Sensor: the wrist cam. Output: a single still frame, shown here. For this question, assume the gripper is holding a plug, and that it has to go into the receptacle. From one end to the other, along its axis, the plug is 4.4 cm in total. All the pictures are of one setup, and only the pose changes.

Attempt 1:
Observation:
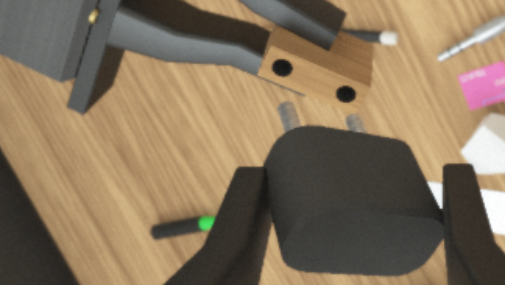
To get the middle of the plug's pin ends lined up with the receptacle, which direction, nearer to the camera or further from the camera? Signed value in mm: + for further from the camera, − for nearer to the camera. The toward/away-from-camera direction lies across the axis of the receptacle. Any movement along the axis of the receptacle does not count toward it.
0.7
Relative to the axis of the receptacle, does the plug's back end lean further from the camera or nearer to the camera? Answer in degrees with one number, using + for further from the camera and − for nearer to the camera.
2
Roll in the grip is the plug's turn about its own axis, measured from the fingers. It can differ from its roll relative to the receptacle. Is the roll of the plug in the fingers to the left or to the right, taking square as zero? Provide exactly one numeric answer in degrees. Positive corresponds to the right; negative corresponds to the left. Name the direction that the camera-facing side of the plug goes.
28
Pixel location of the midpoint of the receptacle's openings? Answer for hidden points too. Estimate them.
(314, 81)

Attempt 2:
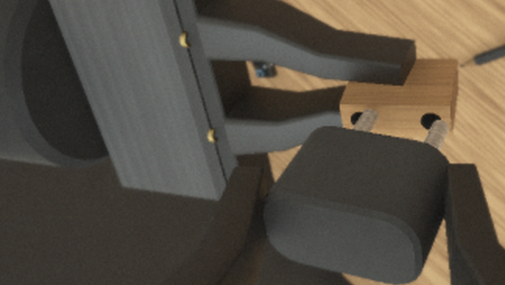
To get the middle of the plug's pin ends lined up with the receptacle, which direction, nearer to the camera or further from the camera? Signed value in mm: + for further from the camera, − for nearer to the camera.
4.3
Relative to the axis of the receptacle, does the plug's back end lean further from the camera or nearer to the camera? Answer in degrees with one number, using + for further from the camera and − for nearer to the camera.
4
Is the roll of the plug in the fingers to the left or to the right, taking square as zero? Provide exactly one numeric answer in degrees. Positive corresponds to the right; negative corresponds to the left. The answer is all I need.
-3
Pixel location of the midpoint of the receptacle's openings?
(395, 121)

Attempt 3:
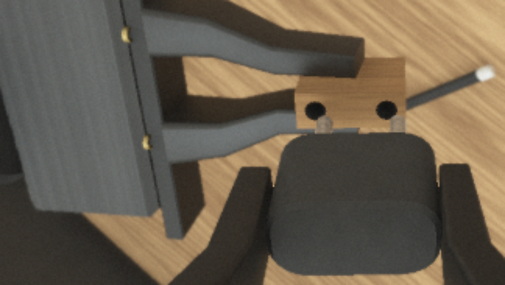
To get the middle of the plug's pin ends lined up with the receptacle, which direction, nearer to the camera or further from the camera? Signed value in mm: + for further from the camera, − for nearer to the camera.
-0.3
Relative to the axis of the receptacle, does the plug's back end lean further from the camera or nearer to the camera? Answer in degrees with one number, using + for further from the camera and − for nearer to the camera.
7
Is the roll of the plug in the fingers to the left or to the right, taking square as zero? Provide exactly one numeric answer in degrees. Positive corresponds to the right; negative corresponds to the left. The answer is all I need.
0
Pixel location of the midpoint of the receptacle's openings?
(351, 110)

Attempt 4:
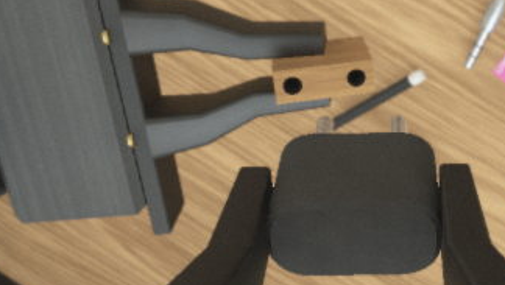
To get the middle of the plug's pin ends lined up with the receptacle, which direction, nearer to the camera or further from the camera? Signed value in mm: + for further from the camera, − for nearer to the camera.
-1.9
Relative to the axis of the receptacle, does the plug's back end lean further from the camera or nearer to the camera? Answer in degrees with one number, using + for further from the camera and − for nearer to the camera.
9
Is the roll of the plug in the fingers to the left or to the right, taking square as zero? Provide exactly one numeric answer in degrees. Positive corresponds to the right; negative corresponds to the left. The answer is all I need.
0
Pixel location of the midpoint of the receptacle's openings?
(324, 81)

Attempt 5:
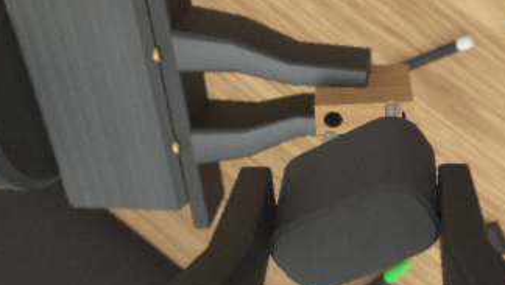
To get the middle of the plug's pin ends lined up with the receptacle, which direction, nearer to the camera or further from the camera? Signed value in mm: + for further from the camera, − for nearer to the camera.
14.3
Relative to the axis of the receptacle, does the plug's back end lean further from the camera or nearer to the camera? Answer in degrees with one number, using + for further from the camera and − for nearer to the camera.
2
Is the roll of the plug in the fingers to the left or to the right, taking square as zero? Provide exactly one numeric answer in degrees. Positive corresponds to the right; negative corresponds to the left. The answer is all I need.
-29
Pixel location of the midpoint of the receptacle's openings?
(364, 118)

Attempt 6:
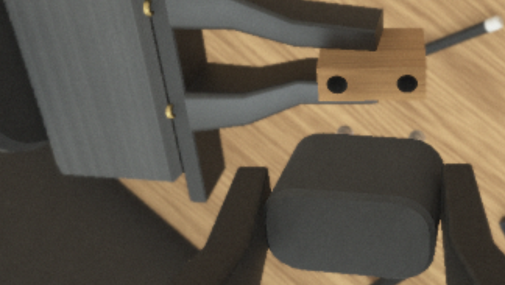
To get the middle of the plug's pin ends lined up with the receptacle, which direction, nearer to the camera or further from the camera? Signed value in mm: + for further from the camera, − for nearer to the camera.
-8.1
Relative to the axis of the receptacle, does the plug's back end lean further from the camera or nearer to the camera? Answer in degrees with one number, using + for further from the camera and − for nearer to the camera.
-5
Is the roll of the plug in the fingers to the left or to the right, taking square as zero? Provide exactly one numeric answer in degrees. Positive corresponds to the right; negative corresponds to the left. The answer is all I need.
0
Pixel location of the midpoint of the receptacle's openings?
(372, 84)

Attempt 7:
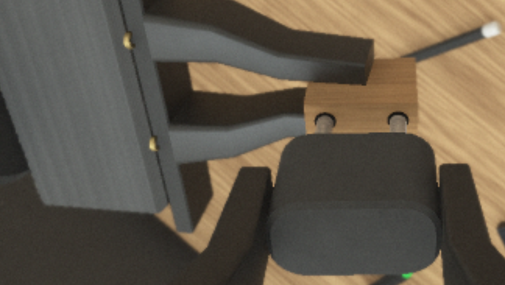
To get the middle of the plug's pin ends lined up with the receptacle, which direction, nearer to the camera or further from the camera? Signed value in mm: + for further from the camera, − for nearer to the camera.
0.0
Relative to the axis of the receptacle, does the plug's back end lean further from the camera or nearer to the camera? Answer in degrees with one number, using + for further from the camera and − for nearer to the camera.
0
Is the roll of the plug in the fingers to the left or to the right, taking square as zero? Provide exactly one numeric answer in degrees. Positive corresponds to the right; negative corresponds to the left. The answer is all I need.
0
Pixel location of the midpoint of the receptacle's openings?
(361, 120)

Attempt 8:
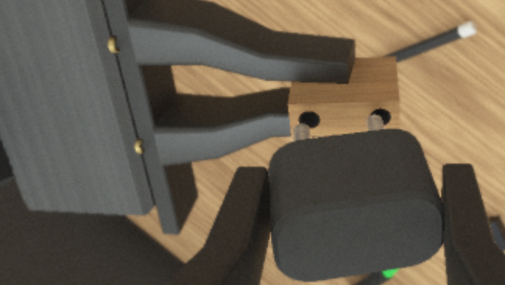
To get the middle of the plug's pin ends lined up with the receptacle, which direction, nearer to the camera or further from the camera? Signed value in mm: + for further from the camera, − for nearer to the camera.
1.2
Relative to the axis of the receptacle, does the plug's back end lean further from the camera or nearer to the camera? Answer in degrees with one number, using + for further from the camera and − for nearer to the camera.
-2
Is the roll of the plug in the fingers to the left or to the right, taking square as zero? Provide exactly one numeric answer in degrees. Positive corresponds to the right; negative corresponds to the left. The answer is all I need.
-1
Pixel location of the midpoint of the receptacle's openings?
(344, 118)
